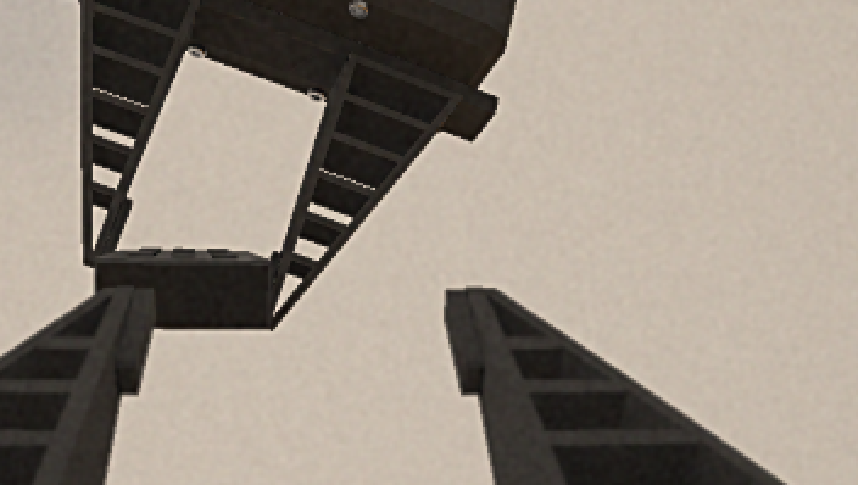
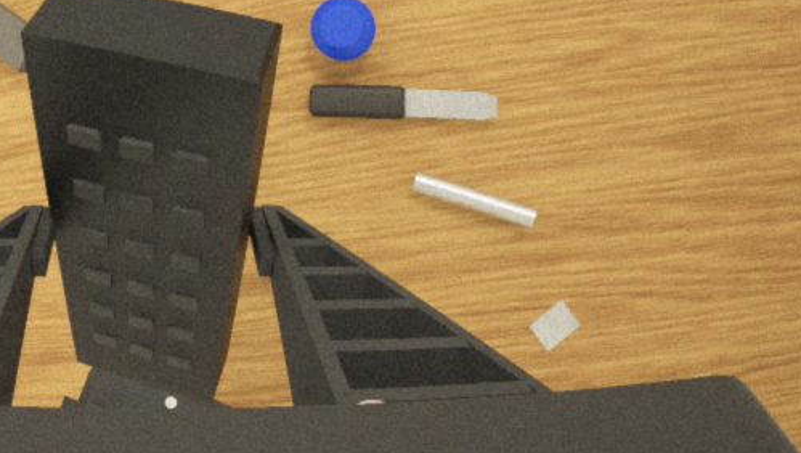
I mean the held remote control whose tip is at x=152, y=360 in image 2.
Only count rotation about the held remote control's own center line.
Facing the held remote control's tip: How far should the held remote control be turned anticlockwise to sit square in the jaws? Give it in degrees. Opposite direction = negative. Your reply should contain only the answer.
-19
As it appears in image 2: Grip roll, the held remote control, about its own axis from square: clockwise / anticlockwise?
clockwise
